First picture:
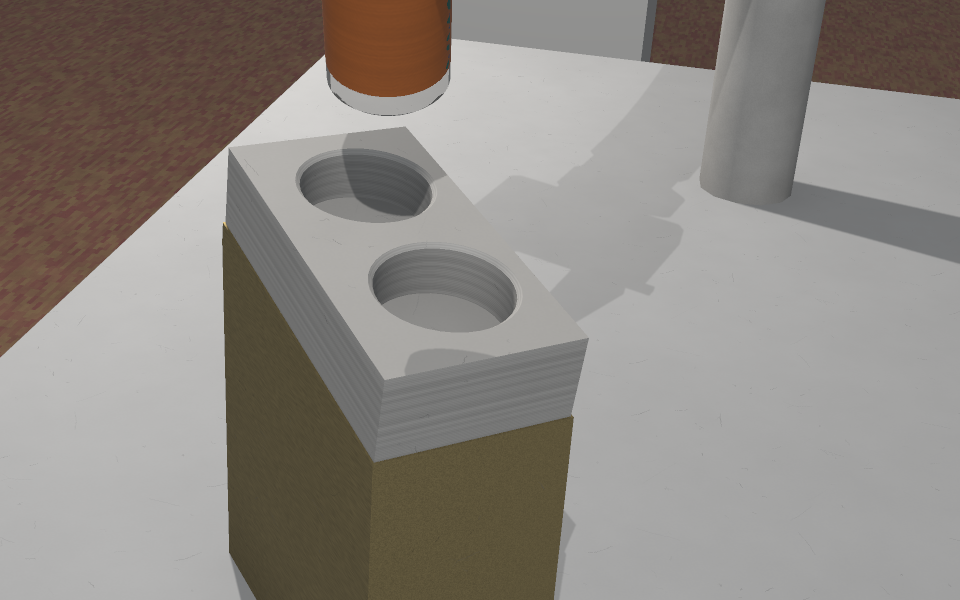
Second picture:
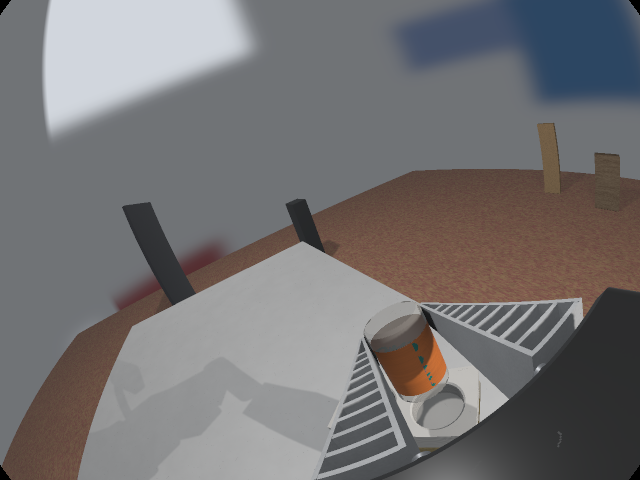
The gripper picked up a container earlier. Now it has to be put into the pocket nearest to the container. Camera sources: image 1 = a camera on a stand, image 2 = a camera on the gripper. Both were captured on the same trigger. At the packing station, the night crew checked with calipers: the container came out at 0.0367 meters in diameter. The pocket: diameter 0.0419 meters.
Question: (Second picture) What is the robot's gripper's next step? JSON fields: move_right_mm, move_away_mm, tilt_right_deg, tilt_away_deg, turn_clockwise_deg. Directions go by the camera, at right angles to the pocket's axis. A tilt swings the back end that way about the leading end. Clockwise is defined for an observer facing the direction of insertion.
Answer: {"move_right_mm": 3.5, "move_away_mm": 0.7, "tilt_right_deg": 3, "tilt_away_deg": -14, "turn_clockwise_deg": 0}
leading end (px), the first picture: (388, 80)
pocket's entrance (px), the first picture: (366, 184)
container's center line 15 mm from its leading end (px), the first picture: (388, 39)
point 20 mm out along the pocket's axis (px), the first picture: (372, 128)
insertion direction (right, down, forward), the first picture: [-0.14, 0.81, 0.57]
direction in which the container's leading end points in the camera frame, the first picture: [-0.03, 0.67, 0.74]
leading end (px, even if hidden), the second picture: (423, 383)
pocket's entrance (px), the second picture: (437, 404)
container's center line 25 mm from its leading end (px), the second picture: (411, 358)
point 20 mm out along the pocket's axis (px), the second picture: (432, 392)
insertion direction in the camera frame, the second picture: [0.46, 0.85, 0.24]
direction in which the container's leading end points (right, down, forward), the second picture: [0.49, 0.87, 0.00]
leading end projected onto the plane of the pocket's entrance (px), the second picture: (433, 407)
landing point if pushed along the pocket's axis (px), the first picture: (376, 187)
